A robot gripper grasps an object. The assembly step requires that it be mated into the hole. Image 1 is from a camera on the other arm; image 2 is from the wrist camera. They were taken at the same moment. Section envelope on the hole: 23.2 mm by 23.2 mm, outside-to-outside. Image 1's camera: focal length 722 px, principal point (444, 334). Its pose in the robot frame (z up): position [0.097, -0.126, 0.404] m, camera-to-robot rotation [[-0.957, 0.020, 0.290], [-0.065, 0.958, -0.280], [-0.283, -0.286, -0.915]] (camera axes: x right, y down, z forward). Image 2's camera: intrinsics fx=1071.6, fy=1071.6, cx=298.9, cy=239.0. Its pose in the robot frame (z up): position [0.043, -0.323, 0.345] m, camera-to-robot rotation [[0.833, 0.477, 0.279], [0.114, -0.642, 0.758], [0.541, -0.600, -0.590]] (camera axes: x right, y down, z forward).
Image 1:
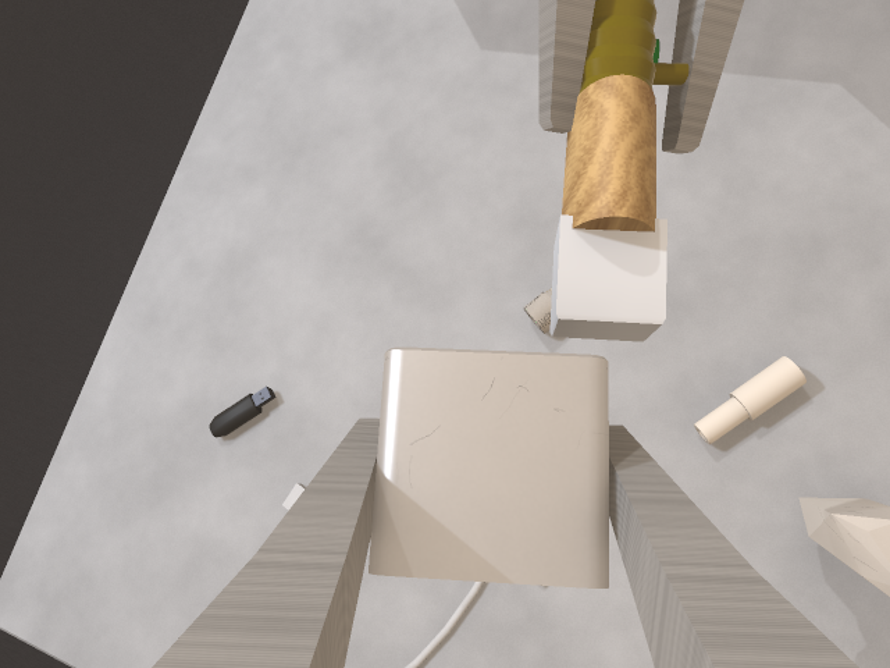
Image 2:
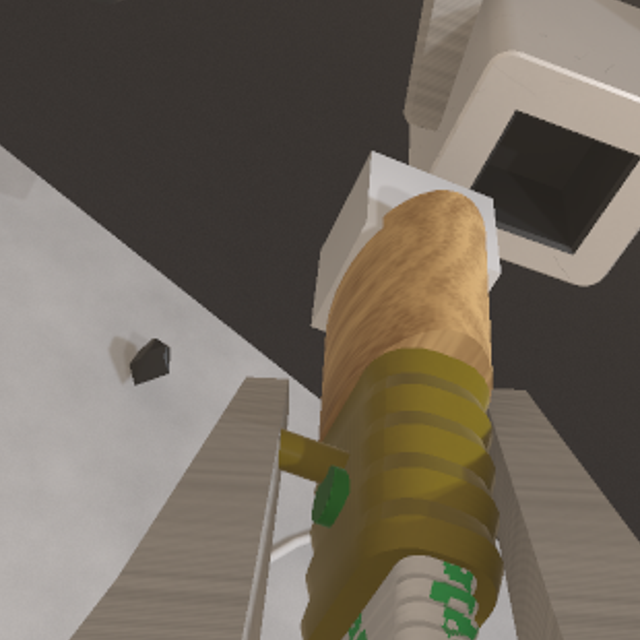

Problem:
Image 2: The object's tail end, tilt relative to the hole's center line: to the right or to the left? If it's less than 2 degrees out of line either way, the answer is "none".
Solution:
none
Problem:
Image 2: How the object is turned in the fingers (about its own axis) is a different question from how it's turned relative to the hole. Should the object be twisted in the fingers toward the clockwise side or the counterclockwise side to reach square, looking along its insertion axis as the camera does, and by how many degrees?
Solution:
the counterclockwise side, 21 degrees
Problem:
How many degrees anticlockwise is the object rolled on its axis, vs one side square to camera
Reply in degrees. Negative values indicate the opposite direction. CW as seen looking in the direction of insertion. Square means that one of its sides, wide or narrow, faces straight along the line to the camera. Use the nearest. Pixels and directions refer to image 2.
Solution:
-24
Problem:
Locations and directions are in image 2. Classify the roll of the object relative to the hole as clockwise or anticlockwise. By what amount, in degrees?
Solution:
1 degree clockwise
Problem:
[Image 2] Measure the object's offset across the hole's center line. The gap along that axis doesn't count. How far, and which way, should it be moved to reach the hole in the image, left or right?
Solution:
26 mm right
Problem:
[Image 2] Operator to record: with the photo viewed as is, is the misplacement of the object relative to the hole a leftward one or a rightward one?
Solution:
Leftward
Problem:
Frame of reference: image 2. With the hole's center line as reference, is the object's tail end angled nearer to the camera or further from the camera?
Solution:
Nearer
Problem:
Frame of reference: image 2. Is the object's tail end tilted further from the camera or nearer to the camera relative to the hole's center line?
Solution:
Nearer
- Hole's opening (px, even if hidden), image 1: (494, 374)
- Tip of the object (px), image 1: (603, 331)
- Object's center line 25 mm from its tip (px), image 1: (606, 225)
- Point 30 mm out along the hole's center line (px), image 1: (499, 240)
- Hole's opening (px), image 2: (546, 185)
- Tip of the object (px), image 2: (404, 222)
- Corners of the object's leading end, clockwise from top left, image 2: (373, 151), (487, 196), (433, 287), (325, 246)
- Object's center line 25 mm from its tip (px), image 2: (403, 308)
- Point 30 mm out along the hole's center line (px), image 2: (562, 292)
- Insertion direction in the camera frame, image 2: [0.09, -0.62, 0.78]
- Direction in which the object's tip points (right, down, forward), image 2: [0.09, -0.56, 0.82]
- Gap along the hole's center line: 13 mm
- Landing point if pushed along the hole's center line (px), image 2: (405, 180)
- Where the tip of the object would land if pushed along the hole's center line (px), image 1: (603, 386)
